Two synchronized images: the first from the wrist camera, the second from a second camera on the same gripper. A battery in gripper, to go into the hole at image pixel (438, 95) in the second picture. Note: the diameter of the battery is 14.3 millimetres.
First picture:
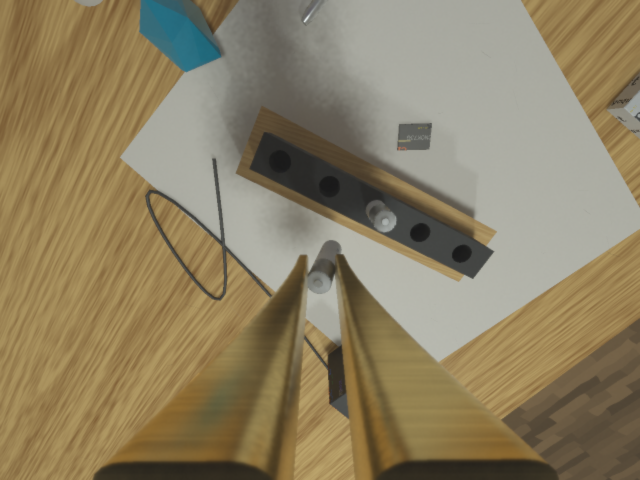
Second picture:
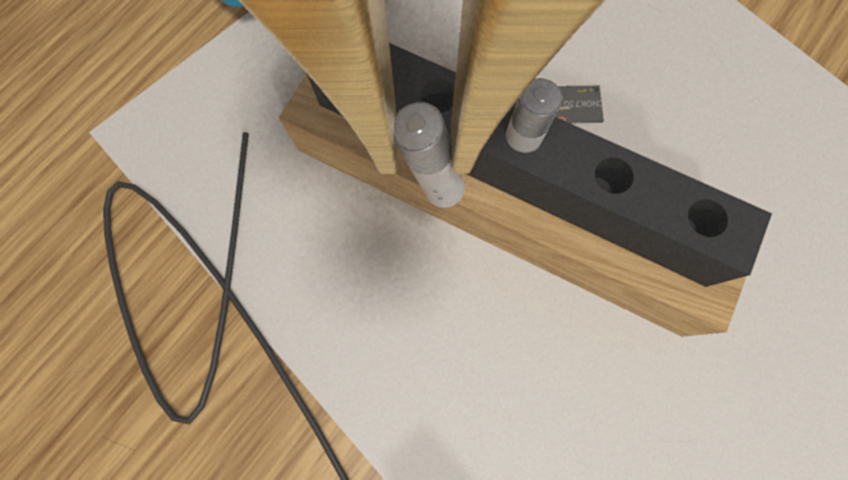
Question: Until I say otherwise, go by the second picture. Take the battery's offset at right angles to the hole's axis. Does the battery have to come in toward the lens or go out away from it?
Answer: out
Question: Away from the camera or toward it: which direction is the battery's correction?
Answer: Away from the camera.
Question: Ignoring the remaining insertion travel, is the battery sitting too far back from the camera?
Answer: No.
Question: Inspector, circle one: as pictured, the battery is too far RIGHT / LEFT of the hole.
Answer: Right
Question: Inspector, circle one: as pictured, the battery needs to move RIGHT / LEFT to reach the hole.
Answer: Left
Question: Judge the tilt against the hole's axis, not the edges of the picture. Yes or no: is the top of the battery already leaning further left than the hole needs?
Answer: yes
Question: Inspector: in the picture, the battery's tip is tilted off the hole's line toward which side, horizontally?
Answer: Right
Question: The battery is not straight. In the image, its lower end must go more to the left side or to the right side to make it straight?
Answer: left
